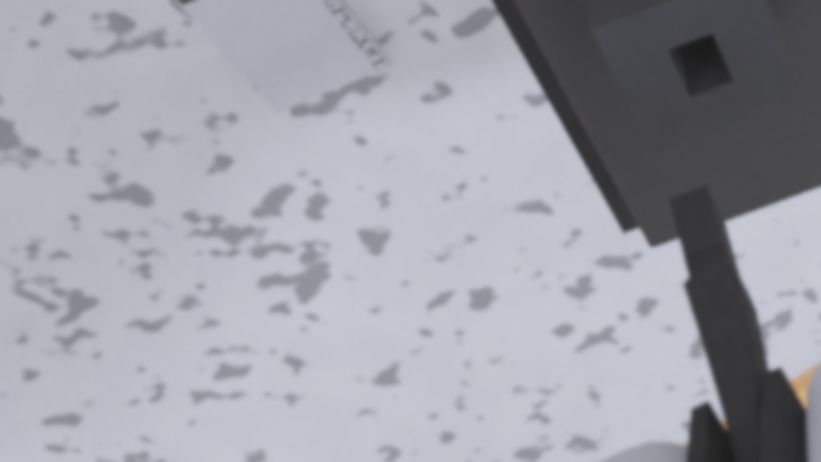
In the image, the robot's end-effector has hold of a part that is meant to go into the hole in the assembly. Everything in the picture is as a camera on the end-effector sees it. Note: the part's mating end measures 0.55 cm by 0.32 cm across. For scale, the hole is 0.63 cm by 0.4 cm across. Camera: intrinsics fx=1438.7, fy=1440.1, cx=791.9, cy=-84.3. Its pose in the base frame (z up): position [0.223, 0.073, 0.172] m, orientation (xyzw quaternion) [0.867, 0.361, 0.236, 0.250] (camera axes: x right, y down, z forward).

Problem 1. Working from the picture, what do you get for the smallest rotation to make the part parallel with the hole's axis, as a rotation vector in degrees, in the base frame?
[-1, -4, 0]
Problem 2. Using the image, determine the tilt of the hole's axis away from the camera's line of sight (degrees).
45
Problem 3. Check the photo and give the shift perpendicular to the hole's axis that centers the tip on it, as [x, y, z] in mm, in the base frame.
[-1.6, 4.8, 0.0]
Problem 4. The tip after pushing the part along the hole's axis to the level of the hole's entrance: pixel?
(673, 106)
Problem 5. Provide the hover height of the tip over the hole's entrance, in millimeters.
12
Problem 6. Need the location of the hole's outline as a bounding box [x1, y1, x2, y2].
[668, 33, 733, 97]
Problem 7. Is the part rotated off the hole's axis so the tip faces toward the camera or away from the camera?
toward
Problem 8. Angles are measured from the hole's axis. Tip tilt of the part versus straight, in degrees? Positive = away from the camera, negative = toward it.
-4°
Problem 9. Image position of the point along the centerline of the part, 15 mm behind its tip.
(740, 372)
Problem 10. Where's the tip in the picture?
(697, 208)
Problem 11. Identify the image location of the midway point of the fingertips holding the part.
(767, 440)
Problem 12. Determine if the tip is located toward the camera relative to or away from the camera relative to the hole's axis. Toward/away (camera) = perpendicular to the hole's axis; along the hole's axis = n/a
away
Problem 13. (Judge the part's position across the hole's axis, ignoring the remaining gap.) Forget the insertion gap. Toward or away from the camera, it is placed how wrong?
Too far away from the camera
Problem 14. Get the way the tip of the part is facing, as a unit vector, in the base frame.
[-0.08, 0.02, -1.00]
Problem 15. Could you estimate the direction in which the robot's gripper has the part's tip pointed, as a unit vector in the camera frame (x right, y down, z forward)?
[-0.26, -0.66, 0.71]
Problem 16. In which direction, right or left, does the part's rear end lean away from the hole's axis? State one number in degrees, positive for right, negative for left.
1
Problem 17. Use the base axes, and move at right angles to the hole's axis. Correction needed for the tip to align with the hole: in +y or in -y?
+y
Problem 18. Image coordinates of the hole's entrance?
(701, 65)
